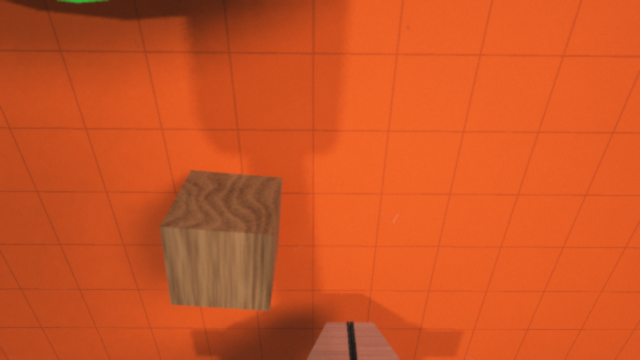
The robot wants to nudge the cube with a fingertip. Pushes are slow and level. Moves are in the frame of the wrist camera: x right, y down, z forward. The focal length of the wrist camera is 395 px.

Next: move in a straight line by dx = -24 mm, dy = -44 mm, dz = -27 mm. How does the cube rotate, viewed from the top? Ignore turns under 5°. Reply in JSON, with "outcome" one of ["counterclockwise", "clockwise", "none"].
{"outcome": "counterclockwise"}
